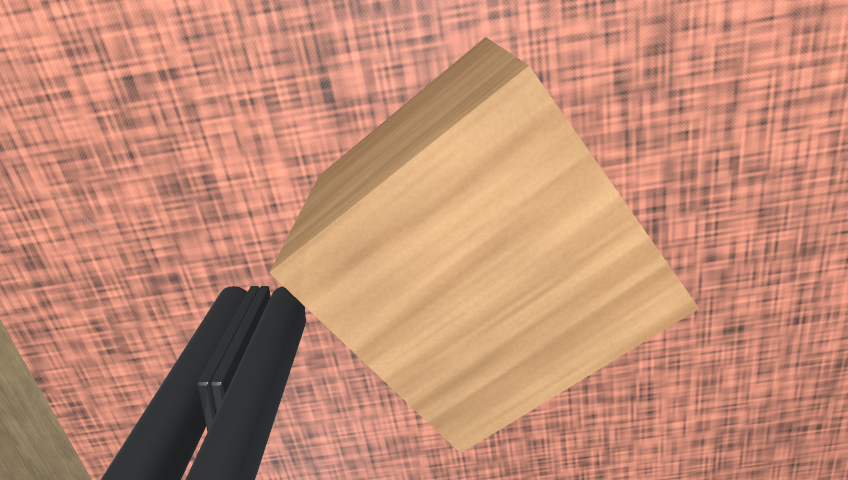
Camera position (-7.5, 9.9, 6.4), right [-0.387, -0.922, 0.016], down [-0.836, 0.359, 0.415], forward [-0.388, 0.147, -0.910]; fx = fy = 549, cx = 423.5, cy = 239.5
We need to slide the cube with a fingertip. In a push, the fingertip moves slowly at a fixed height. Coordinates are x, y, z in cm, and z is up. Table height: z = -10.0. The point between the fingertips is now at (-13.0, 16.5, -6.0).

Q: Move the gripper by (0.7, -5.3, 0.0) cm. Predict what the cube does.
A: It slides, and turns clockwise by about 25° (seen from above).

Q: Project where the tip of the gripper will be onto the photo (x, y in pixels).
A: (440, 211)

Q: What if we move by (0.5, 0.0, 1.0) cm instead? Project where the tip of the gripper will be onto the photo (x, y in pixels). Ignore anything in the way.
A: (243, 314)

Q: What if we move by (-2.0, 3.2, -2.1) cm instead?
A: (222, 358)
